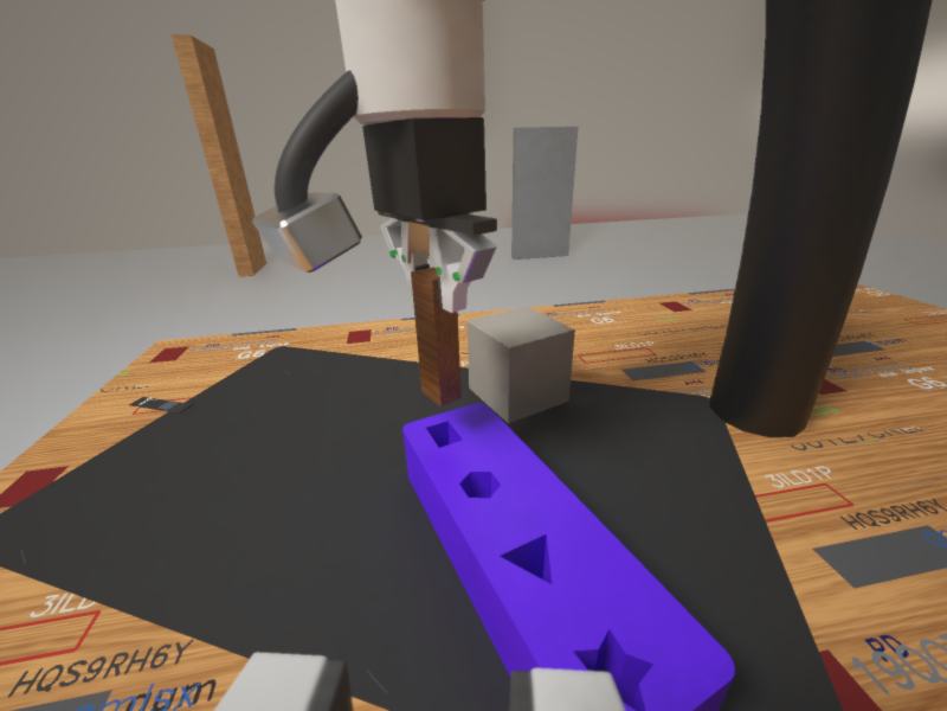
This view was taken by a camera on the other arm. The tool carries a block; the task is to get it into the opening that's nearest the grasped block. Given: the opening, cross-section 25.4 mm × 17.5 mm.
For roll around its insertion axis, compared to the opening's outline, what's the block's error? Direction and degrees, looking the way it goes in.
Counterclockwise 10°
